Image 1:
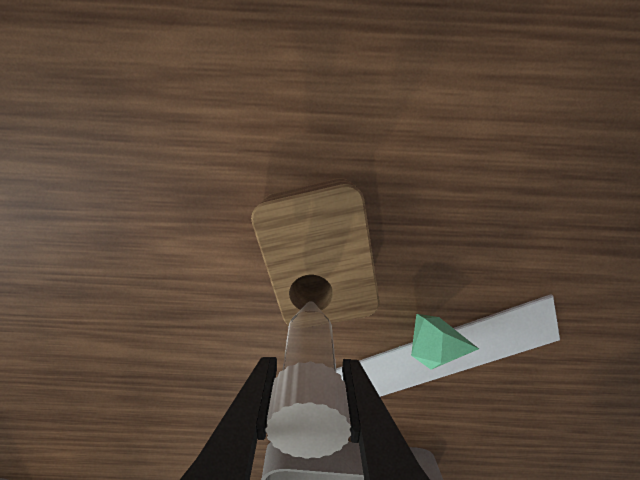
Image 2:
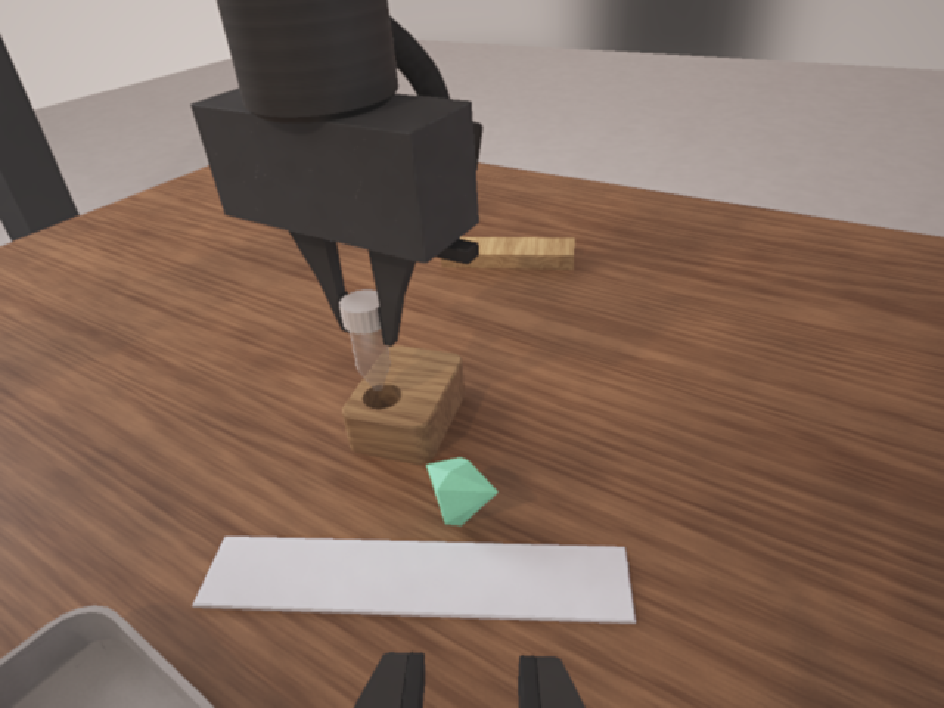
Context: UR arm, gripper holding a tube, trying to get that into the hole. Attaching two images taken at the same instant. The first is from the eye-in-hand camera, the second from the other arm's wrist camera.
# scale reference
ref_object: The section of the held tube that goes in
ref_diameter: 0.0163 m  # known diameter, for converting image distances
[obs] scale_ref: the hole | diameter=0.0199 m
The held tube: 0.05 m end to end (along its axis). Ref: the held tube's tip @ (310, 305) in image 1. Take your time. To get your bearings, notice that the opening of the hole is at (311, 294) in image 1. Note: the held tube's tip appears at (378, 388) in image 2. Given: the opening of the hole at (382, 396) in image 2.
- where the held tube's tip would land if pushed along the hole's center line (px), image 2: (379, 398)
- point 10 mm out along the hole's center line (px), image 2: (379, 380)
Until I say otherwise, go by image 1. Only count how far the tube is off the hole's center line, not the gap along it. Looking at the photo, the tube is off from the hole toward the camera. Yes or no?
No
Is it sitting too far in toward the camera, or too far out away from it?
Too far out away from it
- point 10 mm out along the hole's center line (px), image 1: (310, 307)
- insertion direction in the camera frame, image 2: [0.06, 0.81, 0.58]
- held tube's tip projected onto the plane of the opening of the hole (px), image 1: (310, 297)
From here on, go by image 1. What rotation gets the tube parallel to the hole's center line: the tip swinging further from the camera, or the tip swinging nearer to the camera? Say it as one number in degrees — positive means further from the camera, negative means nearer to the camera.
0.2
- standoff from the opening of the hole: 6.1 mm
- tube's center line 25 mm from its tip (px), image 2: (370, 347)
